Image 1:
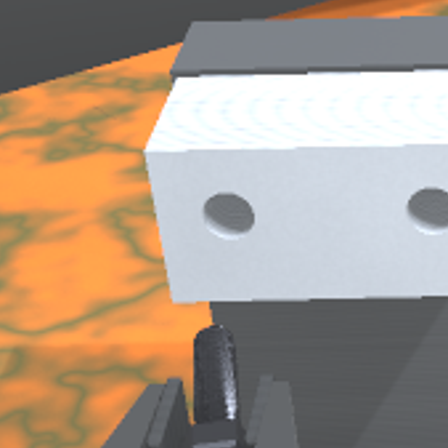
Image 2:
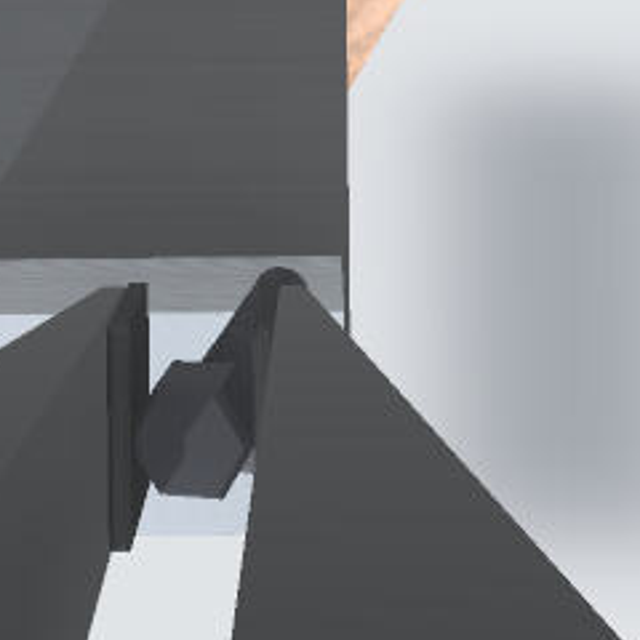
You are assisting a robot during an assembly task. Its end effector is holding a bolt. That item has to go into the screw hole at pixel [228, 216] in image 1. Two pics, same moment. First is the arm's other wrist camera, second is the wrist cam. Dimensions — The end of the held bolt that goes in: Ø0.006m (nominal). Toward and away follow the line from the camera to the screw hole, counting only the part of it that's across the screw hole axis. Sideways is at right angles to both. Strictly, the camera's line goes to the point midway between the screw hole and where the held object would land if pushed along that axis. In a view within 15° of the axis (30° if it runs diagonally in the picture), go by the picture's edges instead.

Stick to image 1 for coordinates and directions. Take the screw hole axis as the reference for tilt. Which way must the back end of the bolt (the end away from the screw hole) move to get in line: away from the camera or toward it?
Away from the camera

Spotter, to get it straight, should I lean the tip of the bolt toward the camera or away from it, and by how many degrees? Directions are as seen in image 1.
Toward the camera, 9°

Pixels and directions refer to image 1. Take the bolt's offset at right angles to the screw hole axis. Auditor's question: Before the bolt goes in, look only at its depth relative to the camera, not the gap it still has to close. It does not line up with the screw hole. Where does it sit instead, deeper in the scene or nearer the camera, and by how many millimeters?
Deeper in the scene, 17.3 mm

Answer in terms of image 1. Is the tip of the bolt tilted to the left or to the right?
The tip is tilted to the left.

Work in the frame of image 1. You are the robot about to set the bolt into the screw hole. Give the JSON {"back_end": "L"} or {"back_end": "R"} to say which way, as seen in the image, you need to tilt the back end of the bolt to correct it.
{"back_end": "L"}
